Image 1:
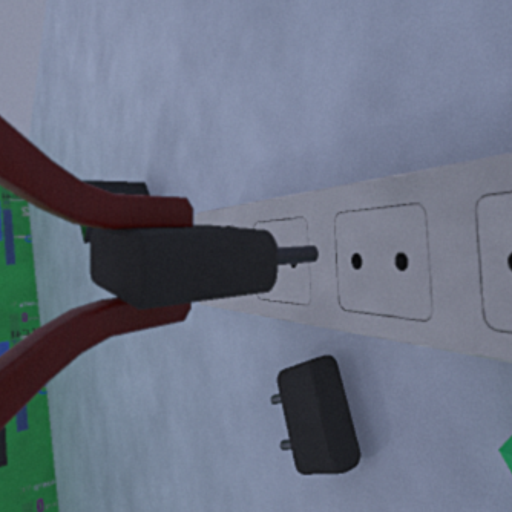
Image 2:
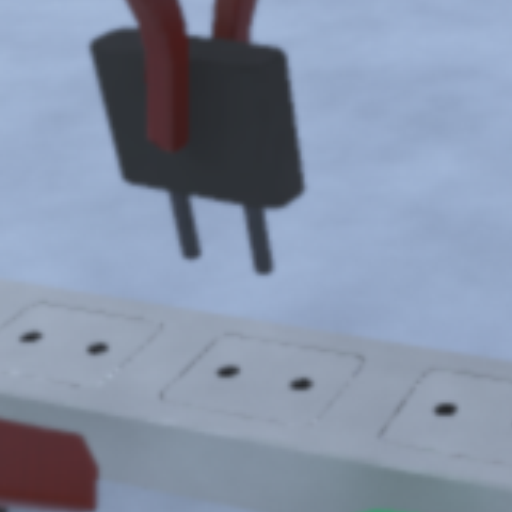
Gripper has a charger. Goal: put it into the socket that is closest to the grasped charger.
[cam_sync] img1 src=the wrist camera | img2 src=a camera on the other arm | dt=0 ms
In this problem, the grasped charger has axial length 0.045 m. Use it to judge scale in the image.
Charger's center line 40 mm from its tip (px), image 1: (135, 261)
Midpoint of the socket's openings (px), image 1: (377, 261)
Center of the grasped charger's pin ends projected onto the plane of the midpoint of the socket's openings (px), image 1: (361, 245)
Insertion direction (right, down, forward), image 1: [0.75, 0.00, 0.67]
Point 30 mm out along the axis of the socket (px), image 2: (240, 254)
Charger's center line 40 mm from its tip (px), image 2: (190, 70)
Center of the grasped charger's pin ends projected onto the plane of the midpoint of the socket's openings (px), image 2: (248, 362)

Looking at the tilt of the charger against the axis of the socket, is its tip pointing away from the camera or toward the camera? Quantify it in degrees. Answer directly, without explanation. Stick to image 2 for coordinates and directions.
Toward, 0.3°
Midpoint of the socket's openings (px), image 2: (264, 377)

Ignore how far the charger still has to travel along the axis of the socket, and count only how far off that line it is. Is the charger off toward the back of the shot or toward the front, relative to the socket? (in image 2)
Toward the back

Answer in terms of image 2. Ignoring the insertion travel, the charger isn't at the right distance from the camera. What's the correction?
Bring it closer to the camera.

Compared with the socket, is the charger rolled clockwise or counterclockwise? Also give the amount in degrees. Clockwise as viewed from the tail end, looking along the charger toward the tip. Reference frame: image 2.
Clockwise, 5.3°

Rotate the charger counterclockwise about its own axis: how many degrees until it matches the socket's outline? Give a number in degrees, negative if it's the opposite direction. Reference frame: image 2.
+5.3
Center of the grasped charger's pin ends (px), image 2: (228, 264)
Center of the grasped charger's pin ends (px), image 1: (294, 250)

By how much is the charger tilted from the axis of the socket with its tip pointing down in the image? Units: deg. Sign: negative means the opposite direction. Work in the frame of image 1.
+0.6

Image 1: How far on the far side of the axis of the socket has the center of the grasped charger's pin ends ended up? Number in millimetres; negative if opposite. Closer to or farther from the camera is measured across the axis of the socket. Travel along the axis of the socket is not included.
+6.5

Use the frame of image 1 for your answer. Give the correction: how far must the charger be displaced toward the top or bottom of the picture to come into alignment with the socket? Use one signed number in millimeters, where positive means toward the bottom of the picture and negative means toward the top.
+5.3 mm
